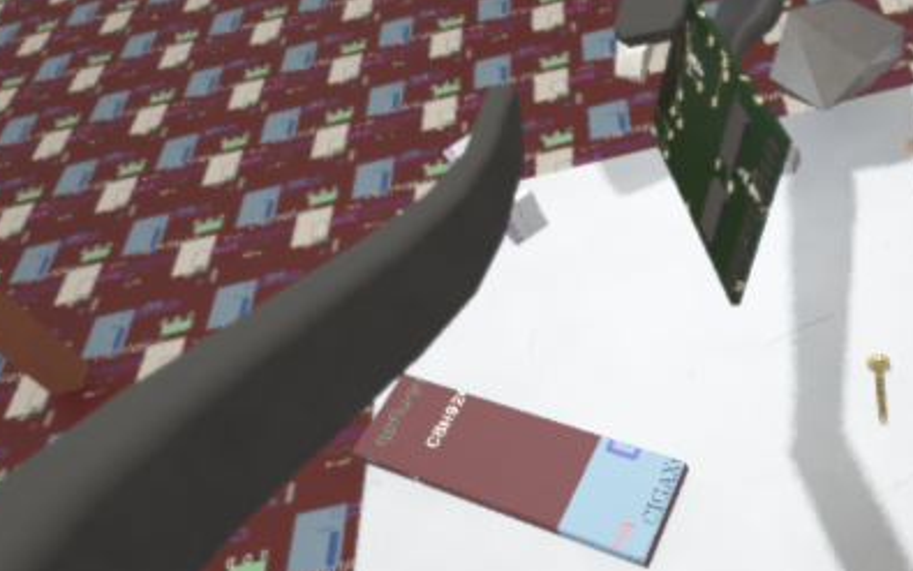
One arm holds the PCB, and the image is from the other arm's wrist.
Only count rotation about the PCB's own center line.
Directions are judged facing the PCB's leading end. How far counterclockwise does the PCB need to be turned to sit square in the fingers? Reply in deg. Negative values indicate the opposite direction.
32

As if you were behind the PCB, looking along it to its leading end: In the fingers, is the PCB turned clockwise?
No

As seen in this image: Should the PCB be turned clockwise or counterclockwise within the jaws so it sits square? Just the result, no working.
Counterclockwise

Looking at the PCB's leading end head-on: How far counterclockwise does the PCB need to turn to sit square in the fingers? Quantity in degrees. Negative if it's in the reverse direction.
32
